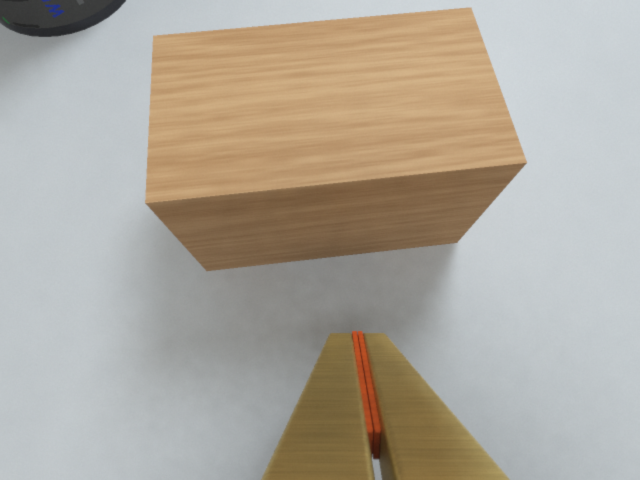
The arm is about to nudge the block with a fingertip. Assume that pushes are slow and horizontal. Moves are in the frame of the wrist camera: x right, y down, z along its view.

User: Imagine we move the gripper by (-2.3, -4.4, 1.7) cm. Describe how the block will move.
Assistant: It slides, and turns clockwise by about 15° (seen from above).
